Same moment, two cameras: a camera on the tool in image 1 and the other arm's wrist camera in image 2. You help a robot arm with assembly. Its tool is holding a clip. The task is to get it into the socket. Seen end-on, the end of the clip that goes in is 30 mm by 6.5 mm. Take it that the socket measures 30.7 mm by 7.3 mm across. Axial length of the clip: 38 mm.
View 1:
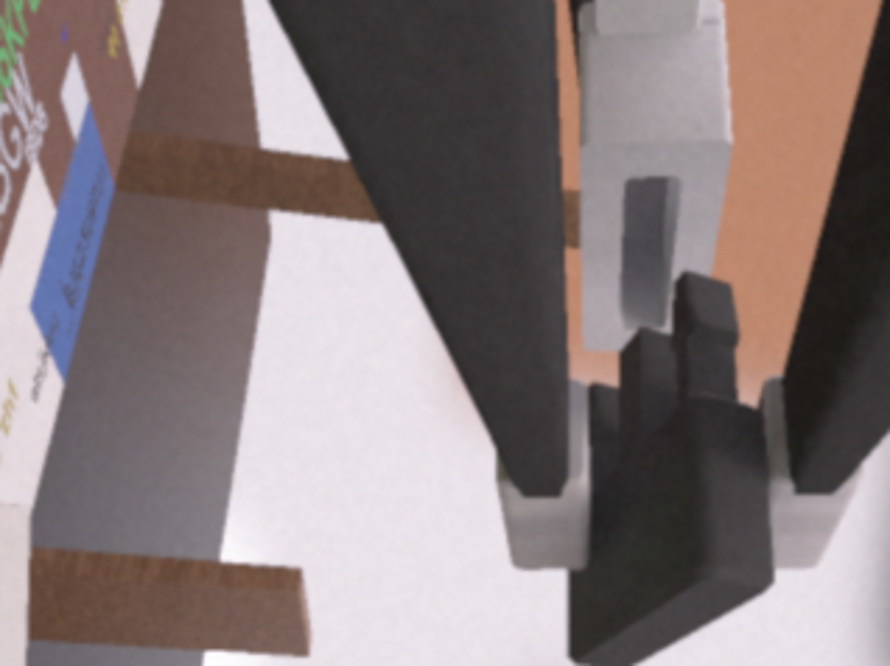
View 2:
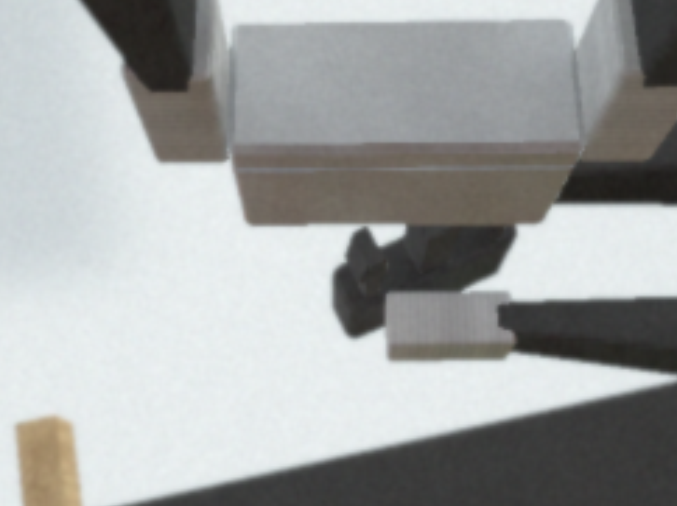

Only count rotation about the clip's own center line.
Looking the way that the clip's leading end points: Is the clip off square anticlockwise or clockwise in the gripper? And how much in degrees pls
25° clockwise
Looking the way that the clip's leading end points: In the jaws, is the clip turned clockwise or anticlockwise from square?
Clockwise
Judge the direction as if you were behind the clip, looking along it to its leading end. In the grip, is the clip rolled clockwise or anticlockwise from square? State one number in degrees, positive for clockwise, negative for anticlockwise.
+25
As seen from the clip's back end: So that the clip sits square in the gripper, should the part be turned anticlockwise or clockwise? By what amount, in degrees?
25° anticlockwise
